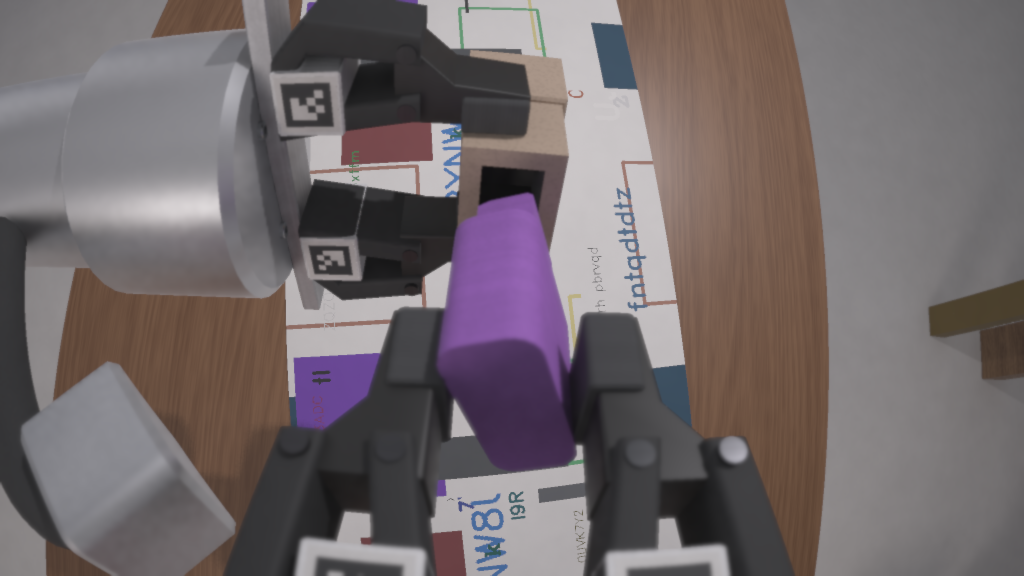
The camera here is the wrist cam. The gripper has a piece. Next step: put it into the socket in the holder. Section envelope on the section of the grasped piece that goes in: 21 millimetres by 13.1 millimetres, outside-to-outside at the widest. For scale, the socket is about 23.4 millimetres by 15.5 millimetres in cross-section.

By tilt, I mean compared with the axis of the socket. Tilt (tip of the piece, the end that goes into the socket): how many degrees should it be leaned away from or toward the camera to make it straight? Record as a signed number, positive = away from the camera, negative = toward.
-5°
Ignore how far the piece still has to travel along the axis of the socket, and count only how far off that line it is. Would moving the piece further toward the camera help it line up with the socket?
Yes
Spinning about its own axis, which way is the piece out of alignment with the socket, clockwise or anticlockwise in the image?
It's out anticlockwise.
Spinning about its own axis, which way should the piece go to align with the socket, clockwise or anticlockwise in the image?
It should go clockwise.
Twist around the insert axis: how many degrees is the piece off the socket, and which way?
20°, counterclockwise
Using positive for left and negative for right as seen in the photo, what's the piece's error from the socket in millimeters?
-2.0 mm
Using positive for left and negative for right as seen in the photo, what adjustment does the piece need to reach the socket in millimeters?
+2.0 mm
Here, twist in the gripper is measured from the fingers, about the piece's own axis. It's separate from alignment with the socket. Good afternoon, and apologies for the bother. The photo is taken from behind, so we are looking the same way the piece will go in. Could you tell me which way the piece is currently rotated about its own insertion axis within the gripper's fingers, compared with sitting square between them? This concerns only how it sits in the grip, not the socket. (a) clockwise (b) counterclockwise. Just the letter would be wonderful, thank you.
b
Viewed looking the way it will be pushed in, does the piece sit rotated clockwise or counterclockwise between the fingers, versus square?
counterclockwise
